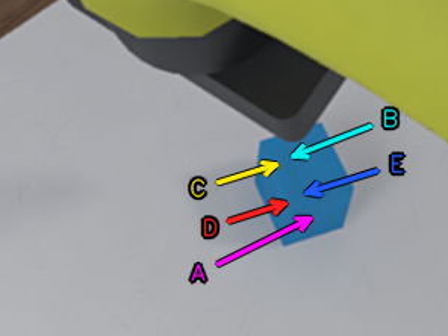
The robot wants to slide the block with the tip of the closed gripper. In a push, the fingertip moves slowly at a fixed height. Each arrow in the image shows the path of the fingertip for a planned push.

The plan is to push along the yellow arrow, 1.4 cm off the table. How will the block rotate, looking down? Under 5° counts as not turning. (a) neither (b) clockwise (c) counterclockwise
b
